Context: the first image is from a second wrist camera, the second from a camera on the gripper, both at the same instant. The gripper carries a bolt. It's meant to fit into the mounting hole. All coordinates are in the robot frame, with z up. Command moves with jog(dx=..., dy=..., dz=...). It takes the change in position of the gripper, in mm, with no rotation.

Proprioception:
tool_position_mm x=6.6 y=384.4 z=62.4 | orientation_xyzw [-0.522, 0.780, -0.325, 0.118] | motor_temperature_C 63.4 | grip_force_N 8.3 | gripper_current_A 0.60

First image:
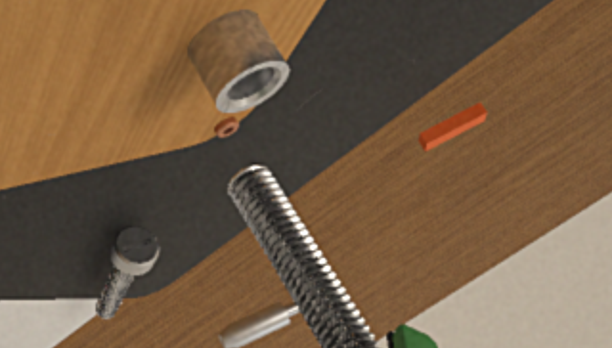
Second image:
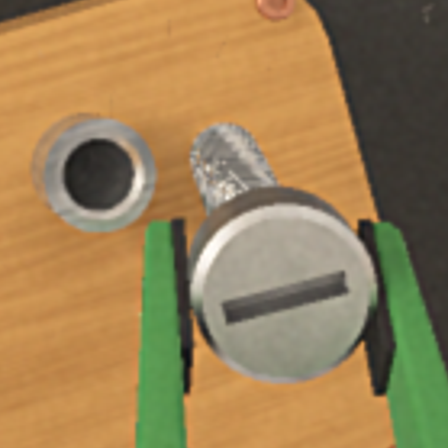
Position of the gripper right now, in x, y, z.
x=6.6 y=384.4 z=62.4
